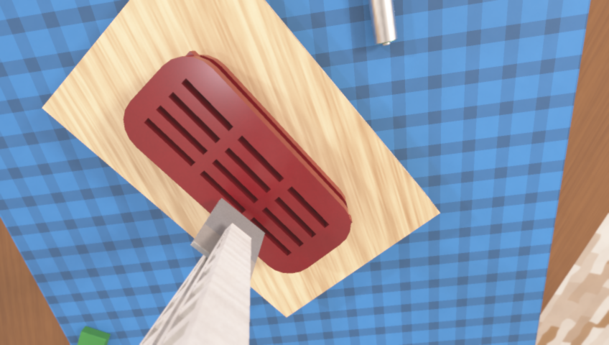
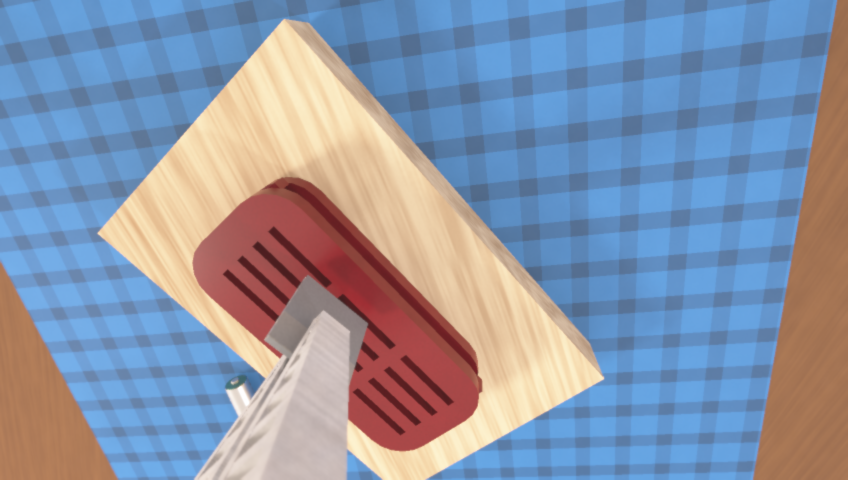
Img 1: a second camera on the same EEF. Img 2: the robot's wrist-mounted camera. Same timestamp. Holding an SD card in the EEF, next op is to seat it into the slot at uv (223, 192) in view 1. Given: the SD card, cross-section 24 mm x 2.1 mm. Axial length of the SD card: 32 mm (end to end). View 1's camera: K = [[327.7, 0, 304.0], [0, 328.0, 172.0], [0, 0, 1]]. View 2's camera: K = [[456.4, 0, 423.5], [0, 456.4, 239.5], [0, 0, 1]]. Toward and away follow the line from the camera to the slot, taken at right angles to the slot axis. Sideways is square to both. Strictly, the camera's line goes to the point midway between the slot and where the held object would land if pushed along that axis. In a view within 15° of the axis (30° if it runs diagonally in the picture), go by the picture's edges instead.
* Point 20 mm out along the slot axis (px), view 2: [352, 361]
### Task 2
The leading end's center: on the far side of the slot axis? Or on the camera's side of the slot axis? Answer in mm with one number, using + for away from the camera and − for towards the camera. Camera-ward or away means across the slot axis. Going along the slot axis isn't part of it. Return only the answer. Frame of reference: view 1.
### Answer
5
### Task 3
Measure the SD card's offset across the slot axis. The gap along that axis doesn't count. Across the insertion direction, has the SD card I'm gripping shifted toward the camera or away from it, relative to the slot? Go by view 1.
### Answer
It has shifted away from the camera.
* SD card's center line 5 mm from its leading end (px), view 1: [239, 223]
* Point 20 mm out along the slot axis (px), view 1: [210, 215]
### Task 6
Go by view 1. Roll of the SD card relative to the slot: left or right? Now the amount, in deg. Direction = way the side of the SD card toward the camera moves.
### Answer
Left, 4.8°
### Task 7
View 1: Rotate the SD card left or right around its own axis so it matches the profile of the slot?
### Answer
Right
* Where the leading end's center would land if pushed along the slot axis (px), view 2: [339, 294]
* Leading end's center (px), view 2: [336, 301]
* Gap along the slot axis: 4 mm
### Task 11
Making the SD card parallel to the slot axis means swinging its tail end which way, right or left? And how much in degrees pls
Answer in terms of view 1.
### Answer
Right, 1.6°
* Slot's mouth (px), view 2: [367, 322]
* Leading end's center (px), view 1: [242, 217]
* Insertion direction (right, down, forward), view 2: [0.09, -0.39, 0.92]
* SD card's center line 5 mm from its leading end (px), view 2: [332, 309]
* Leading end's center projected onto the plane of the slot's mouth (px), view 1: [244, 212]
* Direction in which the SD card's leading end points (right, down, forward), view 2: [0.05, -0.38, 0.92]
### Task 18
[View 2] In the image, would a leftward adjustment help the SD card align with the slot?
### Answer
No
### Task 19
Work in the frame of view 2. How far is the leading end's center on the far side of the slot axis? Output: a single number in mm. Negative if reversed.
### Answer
-5
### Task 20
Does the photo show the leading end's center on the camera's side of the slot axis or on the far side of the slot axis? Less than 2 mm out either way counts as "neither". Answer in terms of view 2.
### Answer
Camera's side
